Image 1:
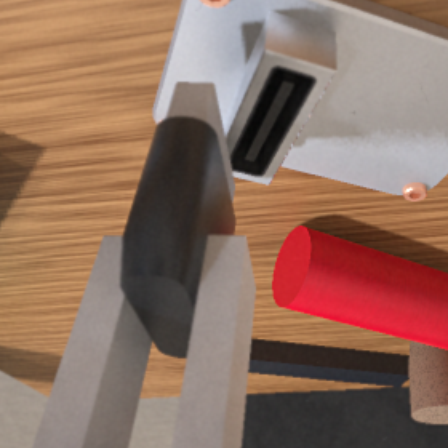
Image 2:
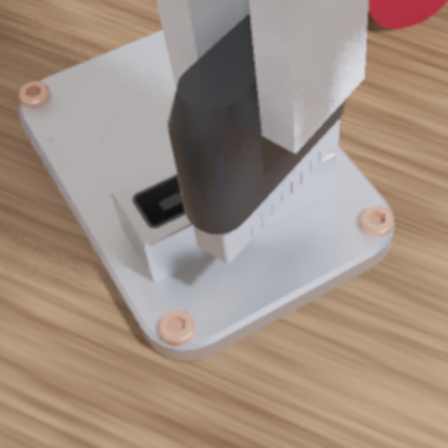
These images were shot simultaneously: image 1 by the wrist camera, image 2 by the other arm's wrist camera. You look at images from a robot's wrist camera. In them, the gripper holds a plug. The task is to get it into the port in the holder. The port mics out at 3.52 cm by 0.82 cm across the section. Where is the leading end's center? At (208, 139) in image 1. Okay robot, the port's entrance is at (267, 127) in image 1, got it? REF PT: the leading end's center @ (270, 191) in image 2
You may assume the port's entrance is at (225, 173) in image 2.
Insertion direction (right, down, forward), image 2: [0.00, 0.55, 0.84]
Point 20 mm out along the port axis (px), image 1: (258, 208)
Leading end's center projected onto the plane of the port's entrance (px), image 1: (211, 124)
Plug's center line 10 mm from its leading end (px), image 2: (268, 156)

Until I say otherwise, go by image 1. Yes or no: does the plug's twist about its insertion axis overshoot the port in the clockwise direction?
No
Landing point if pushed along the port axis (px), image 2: (271, 204)
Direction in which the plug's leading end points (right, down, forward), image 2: [0.00, 0.55, 0.84]
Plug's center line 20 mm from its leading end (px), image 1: (190, 225)
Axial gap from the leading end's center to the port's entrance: 4.3 mm
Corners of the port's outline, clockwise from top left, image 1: (275, 67), (314, 78), (260, 175), (227, 167)
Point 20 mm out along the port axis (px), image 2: (215, 101)

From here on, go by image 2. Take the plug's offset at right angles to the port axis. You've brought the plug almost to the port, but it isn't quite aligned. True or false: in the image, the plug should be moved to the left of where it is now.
True

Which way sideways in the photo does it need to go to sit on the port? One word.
left

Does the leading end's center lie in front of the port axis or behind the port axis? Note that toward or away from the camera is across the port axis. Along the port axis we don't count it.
In front
